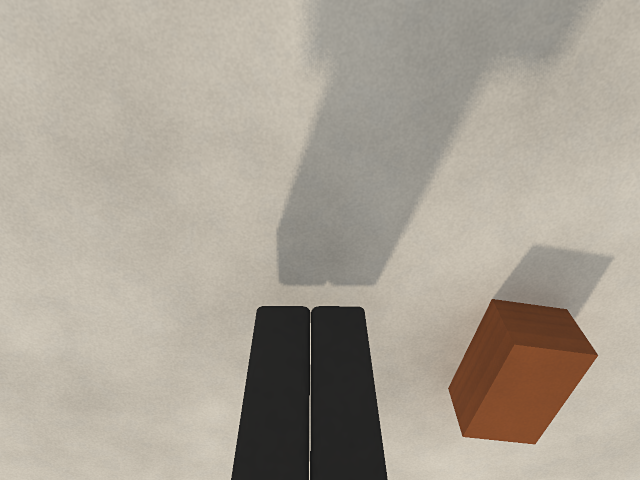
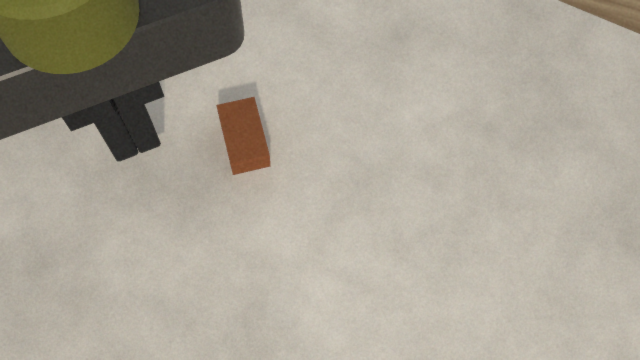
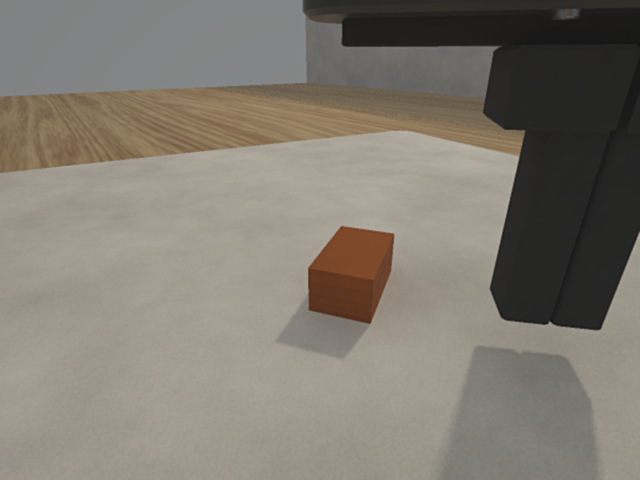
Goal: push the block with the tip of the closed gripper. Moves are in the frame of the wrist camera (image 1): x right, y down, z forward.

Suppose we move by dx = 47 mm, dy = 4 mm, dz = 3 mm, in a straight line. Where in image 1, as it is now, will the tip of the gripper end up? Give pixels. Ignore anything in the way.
(489, 347)

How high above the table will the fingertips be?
14 mm

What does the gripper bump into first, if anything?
The block
